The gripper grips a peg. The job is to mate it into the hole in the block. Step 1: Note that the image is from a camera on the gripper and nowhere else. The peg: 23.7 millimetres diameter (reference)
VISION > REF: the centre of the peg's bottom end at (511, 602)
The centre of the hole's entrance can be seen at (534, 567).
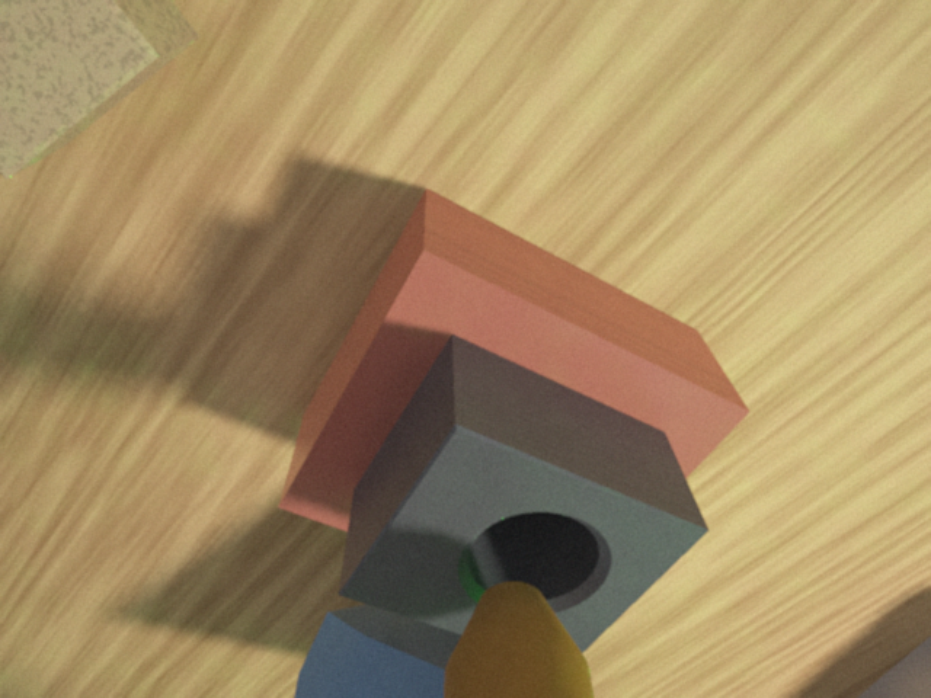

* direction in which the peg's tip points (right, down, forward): [0.00, -0.53, 0.85]

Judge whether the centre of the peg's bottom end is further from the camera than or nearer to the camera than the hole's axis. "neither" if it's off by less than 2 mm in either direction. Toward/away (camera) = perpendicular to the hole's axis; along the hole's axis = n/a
further

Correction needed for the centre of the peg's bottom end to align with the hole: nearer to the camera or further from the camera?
nearer
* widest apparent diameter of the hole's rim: 133 px
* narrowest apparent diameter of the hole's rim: 90 px
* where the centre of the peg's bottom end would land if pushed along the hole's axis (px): (509, 584)
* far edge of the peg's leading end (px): (514, 622)
